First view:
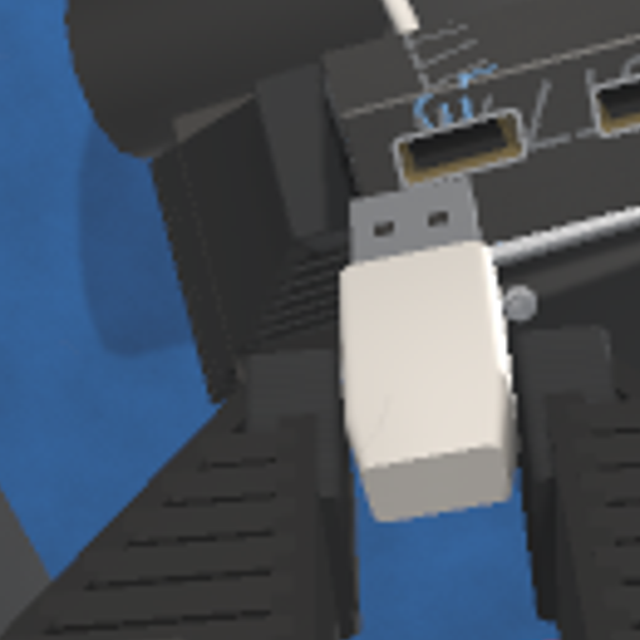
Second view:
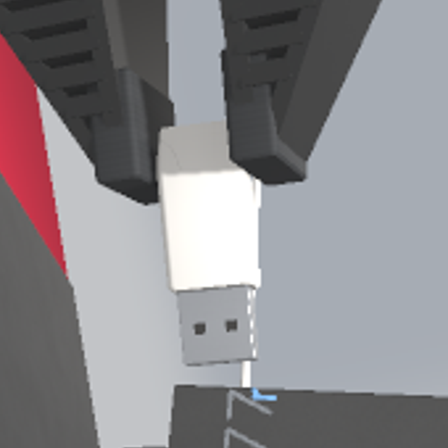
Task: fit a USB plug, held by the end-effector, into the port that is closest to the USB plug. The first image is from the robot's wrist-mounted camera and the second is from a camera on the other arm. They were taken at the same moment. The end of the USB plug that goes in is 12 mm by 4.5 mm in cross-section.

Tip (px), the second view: (221, 362)
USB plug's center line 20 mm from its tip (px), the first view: (424, 341)
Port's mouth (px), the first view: (460, 148)
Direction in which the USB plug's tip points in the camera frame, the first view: [-0.05, -0.71, 0.70]
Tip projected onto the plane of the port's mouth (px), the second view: (218, 399)
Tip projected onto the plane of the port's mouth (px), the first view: (404, 179)
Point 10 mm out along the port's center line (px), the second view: (262, 345)
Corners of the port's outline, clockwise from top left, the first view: (396, 143), (514, 112), (523, 154), (406, 185)

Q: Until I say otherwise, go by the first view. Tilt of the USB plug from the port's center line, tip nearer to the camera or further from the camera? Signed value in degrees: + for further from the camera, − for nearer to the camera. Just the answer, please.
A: -11

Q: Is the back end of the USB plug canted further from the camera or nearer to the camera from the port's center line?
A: Further
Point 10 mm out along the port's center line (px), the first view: (477, 189)

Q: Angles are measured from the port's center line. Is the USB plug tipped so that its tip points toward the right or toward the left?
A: Its tip points toward the right.

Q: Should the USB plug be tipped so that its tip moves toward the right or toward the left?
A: Its tip should move toward the left.
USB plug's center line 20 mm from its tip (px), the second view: (210, 241)

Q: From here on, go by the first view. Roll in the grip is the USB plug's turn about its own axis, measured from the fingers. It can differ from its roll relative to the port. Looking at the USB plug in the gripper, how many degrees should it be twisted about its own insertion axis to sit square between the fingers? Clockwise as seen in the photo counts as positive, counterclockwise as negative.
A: 8°
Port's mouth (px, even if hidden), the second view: (257, 403)
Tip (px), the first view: (413, 205)
